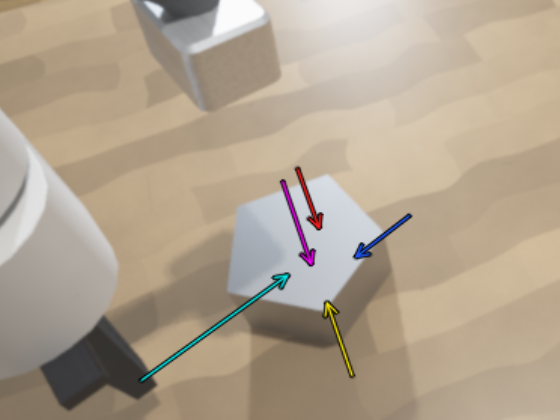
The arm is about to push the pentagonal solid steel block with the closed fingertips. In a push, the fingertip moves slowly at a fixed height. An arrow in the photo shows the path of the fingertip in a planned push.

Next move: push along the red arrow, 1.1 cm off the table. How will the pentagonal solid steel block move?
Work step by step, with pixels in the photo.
The push goes from (297, 168) to (319, 227).
In the photo, it goes mostly down.
The center of mass is at (308, 260). Projected to the push's height, it's at (311, 266).
The push's line passes right of the center of mass.
Pushing down, right of the center of mass, turns it clockwise.
Answer: It slides, and turns clockwise by about 10° (seen from above).
